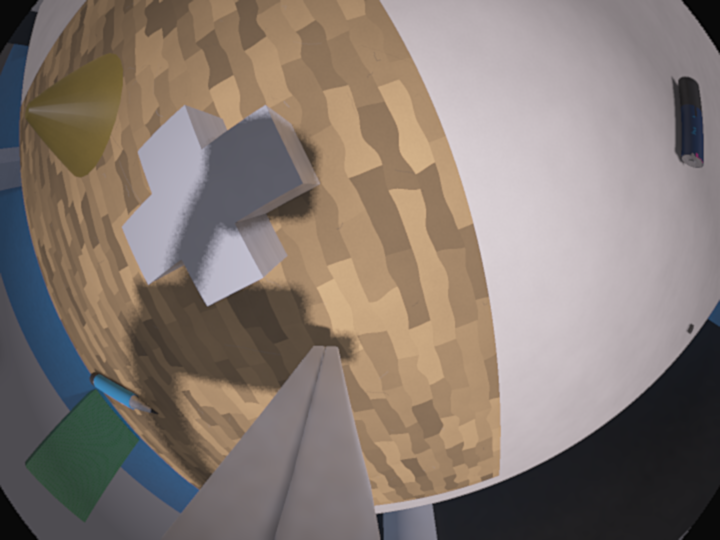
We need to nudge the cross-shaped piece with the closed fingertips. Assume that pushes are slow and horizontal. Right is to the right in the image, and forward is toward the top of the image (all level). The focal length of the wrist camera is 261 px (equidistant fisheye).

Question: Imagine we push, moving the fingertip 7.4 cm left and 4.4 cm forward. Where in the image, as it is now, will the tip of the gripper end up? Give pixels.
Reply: [158, 253]

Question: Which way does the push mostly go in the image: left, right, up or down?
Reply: left

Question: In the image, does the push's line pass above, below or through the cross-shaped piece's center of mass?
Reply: Below it

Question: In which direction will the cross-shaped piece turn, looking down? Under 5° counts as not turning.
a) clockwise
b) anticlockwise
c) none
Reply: a

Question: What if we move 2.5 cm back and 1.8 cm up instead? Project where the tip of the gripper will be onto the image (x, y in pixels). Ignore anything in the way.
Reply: [325, 432]
